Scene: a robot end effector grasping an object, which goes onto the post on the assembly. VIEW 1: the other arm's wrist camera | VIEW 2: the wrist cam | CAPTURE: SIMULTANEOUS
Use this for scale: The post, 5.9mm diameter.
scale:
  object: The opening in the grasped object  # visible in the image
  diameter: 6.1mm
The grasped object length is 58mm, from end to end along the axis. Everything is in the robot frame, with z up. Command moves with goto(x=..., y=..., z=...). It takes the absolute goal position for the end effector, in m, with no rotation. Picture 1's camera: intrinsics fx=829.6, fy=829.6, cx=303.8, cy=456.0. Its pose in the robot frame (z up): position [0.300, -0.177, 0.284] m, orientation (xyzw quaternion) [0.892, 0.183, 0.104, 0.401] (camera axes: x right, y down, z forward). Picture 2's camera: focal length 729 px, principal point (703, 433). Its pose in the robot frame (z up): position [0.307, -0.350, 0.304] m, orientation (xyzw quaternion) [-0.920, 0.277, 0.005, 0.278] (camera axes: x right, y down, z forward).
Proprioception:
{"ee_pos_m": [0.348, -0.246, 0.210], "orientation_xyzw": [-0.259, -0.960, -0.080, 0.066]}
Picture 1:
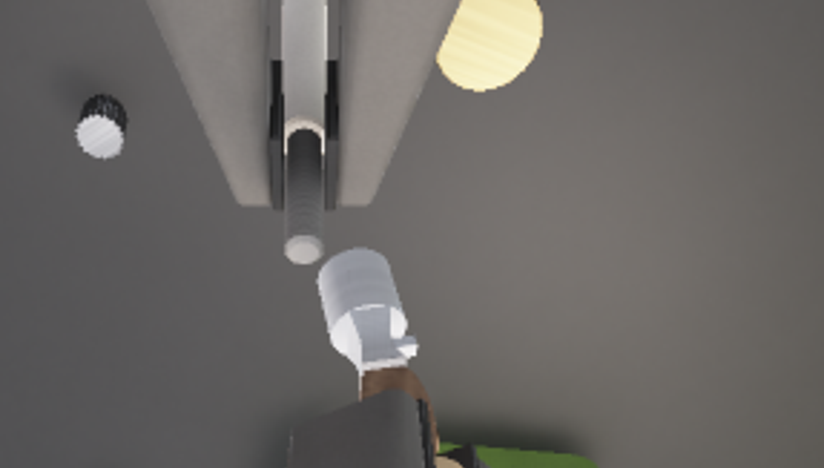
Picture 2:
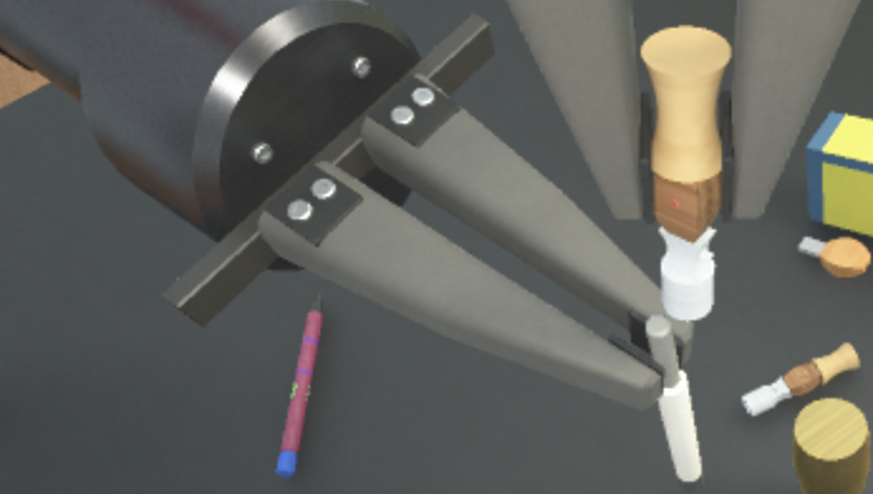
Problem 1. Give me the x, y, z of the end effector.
[0.348, -0.246, 0.210]
